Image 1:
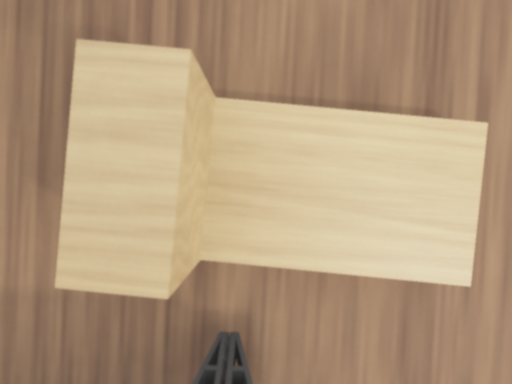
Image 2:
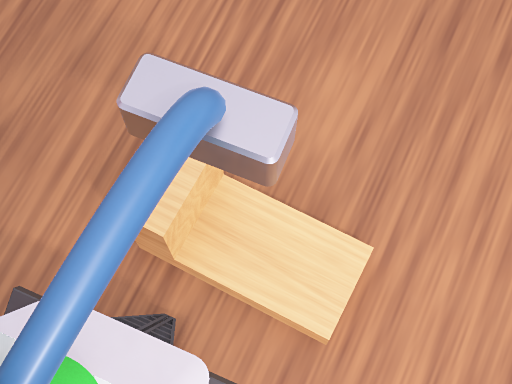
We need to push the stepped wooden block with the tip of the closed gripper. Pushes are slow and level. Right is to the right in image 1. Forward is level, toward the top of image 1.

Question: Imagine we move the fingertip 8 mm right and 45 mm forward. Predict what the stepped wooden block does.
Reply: It slides along with almost no turn.

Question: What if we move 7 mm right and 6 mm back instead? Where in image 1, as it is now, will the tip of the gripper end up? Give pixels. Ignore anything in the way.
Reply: (249, 358)
